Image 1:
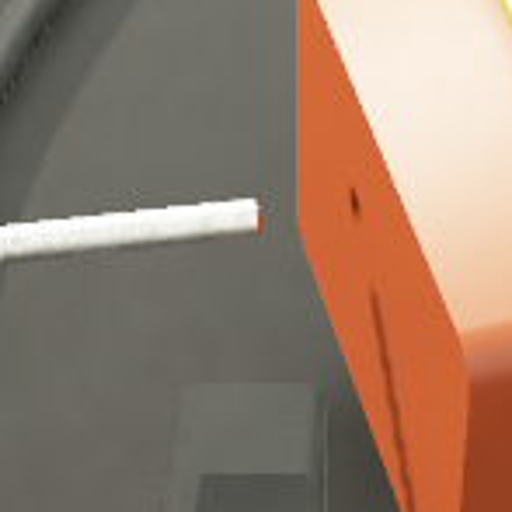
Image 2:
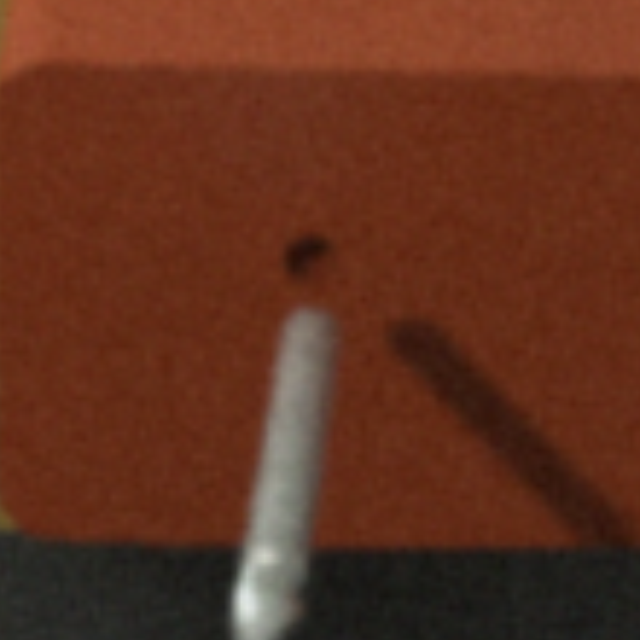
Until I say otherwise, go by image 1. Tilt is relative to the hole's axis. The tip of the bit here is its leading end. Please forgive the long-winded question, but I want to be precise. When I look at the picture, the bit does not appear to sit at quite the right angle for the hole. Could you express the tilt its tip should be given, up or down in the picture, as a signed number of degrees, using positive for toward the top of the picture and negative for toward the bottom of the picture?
+5°
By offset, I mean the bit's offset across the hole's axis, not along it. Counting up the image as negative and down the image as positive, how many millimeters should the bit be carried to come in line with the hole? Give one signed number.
+0.9 mm
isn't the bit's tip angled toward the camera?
yes
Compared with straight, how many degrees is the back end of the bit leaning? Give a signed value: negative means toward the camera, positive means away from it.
+4°
